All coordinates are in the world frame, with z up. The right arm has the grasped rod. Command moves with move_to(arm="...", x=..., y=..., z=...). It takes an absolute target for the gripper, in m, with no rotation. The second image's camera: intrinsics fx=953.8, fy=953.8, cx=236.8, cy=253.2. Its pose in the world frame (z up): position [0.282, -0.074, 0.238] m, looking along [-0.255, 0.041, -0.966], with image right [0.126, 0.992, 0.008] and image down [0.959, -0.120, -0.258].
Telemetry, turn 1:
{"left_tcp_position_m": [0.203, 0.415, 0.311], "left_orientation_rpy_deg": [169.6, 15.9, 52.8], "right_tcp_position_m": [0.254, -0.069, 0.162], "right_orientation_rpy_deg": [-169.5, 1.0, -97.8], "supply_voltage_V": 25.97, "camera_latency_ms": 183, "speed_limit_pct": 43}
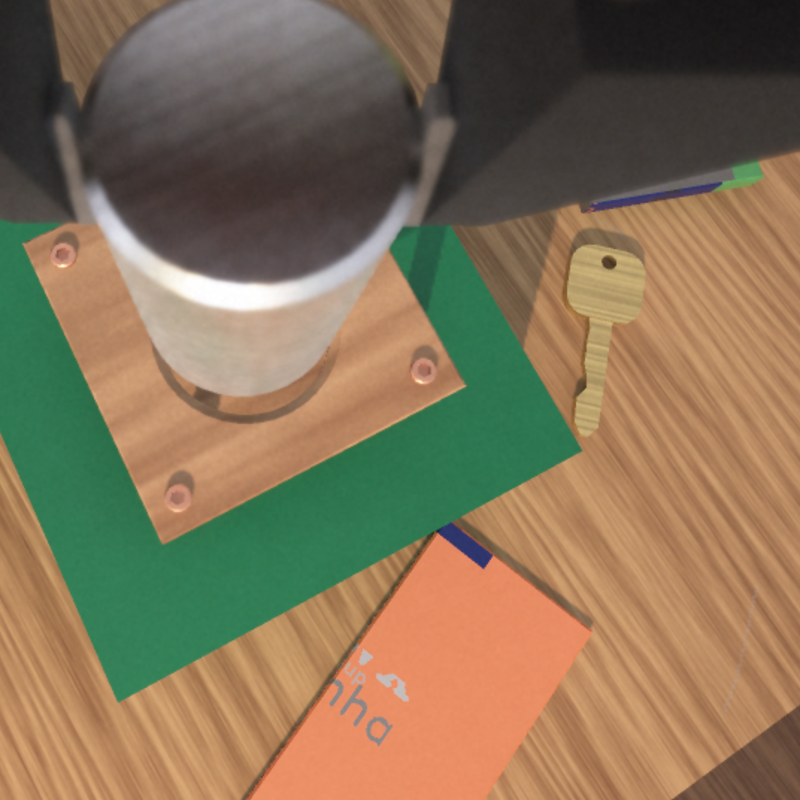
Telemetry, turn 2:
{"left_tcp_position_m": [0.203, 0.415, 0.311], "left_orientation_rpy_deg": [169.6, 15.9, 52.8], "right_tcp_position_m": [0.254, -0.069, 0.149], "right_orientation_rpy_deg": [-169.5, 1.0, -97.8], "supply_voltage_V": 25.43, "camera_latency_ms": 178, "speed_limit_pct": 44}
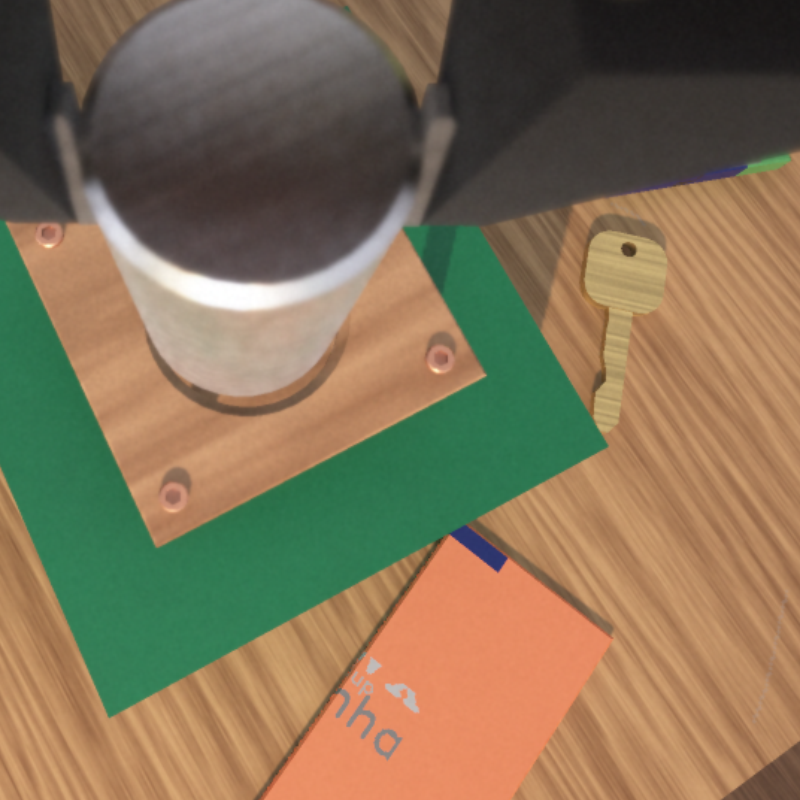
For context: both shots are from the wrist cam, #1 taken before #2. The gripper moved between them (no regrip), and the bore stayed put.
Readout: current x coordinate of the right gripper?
0.254
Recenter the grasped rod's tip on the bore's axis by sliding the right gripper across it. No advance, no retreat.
move_to(arm="right", x=0.254, y=-0.068, z=0.149)
